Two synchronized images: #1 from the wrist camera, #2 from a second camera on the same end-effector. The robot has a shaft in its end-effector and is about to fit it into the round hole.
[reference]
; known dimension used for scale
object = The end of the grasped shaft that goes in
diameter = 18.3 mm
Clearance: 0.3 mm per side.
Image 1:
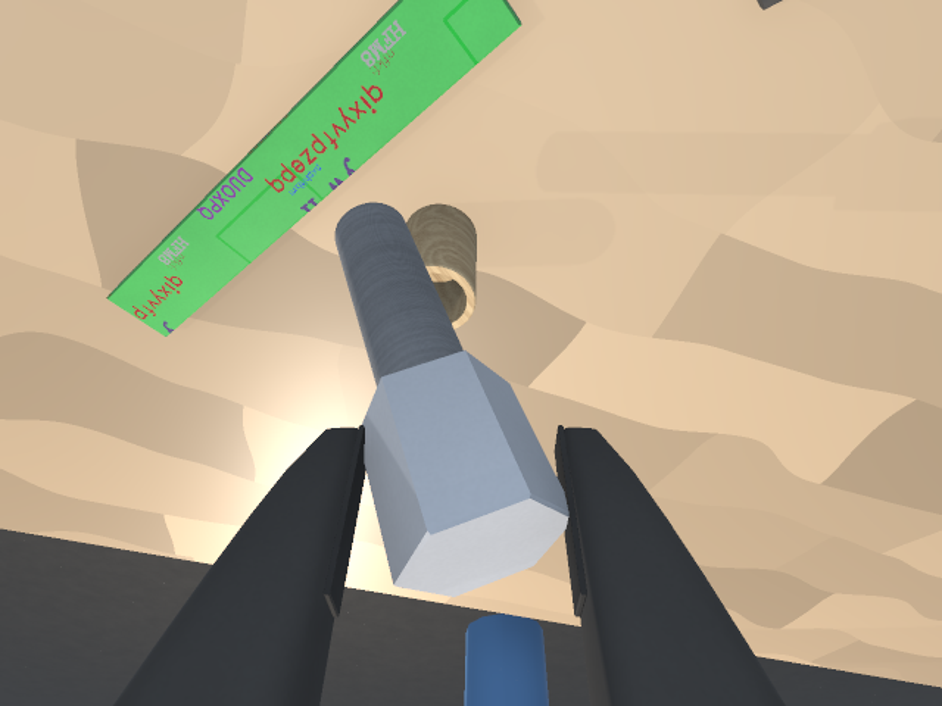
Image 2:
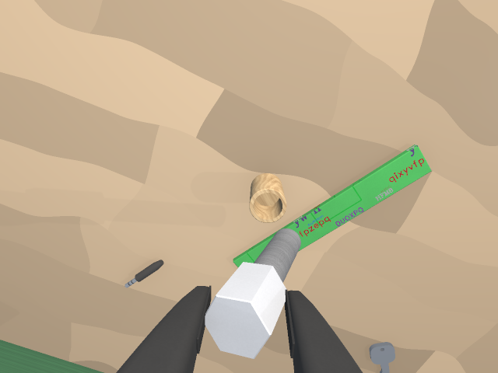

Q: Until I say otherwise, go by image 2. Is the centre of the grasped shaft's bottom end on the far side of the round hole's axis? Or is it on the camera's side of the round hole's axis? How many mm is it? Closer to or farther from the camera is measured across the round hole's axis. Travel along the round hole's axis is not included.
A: 25.3 mm to the far side
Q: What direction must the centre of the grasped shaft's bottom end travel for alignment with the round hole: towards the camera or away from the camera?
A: towards
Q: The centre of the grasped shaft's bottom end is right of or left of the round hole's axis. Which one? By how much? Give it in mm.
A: 9.4 mm right
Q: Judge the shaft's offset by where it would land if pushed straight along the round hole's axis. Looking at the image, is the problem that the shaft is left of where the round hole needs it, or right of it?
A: It's right of it.
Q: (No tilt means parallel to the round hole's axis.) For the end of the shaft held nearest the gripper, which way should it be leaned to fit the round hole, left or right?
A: right
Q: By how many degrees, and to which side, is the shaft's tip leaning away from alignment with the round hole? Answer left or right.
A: 18 degrees, right
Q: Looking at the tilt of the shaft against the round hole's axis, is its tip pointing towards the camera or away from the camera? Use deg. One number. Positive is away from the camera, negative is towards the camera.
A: 9
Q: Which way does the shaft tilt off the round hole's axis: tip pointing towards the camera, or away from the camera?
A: away
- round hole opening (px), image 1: (433, 300)
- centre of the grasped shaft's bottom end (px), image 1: (371, 235)
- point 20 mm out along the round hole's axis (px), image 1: (428, 347)
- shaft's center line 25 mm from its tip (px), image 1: (394, 296)
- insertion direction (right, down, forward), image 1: [0.00, -0.67, 0.75]
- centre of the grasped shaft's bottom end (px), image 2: (287, 241)
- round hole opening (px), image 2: (267, 206)
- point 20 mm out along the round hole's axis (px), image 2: (268, 219)
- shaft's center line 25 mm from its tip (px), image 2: (277, 257)
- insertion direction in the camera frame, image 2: [0.01, -0.33, 0.95]
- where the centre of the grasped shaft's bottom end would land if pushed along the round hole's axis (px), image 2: (286, 238)
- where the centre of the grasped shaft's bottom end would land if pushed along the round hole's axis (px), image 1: (373, 228)
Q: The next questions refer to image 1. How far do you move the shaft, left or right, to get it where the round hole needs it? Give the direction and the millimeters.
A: 19.3 mm right
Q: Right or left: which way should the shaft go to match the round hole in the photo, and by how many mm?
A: Right, 19.3 mm
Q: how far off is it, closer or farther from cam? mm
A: closer, 18.9 mm
